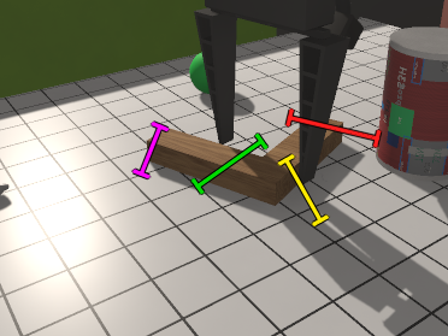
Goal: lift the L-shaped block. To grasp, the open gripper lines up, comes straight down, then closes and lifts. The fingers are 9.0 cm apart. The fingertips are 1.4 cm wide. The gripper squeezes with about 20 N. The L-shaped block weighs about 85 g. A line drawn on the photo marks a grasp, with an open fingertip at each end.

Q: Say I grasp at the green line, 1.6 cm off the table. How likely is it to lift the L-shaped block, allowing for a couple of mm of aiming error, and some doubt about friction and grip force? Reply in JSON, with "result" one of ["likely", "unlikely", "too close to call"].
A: {"result": "likely"}
